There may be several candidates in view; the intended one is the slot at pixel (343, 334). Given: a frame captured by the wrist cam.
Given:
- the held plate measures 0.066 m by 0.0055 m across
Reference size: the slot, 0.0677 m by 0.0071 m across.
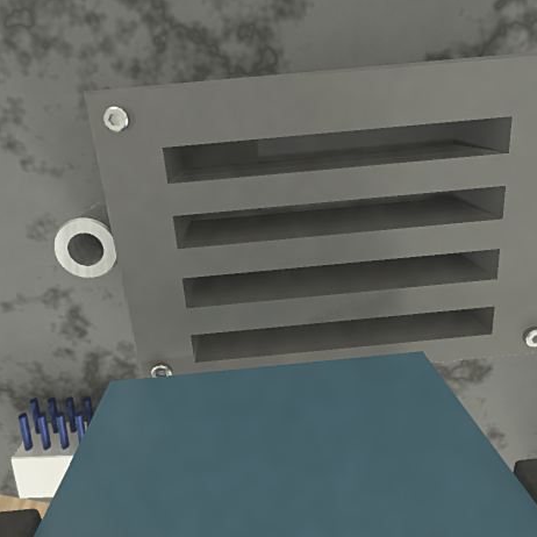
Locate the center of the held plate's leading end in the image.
[268, 376]

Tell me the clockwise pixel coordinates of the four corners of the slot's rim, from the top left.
[190, 335], [494, 306], [492, 334], [194, 362]

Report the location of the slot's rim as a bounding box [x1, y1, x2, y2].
[190, 306, 494, 362]

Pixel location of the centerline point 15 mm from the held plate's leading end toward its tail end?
[274, 442]

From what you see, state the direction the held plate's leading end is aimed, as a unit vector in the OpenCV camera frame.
[-0.03, -0.24, 0.97]

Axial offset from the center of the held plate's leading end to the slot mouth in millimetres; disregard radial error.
4.7 mm

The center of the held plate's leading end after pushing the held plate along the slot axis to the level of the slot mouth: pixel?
[266, 360]

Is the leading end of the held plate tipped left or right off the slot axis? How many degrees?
0°

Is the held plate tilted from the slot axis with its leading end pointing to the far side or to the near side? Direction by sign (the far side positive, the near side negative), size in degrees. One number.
0

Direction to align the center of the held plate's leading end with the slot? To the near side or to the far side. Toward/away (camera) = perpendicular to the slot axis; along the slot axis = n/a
Near side

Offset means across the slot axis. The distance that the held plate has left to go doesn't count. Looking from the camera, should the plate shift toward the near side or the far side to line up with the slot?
Near side
